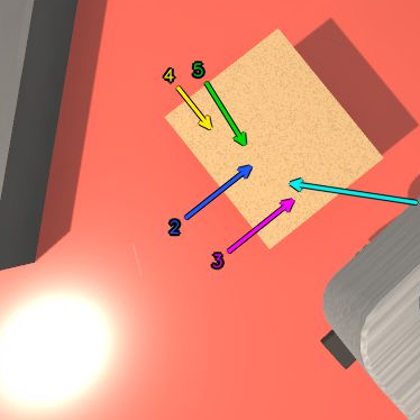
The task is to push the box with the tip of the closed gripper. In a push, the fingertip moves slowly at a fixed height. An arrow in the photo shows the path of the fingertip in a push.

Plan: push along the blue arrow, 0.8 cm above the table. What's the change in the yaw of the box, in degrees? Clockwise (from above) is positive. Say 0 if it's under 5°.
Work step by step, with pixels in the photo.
The push goes from (186, 217) to (249, 167).
In the photo, it goes mostly right.
The center of mass is at (269, 147). Projected to the push's height, it's at (267, 153).
The push's line passes through the center of mass.
Pushing right, through the center of mass, slides it with almost no turn.
Answer: 0
